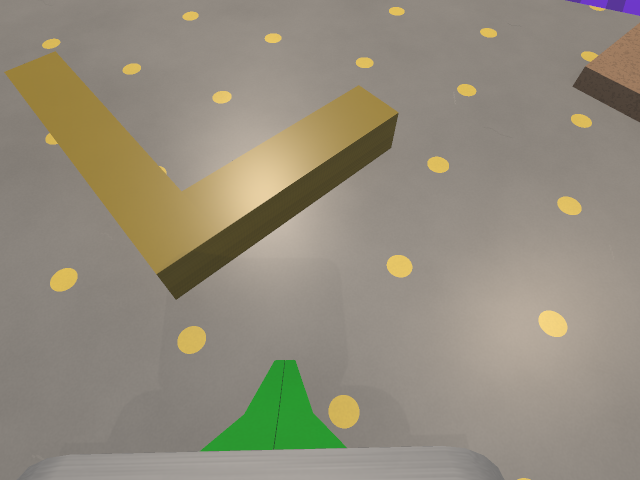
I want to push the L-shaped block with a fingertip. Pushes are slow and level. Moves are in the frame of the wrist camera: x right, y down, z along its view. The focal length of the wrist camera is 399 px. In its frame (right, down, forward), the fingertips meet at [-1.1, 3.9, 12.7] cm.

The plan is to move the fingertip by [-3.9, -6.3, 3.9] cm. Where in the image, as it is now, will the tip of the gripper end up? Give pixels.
[200, 184]

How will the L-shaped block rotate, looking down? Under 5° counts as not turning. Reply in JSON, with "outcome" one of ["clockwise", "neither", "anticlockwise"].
{"outcome": "neither"}
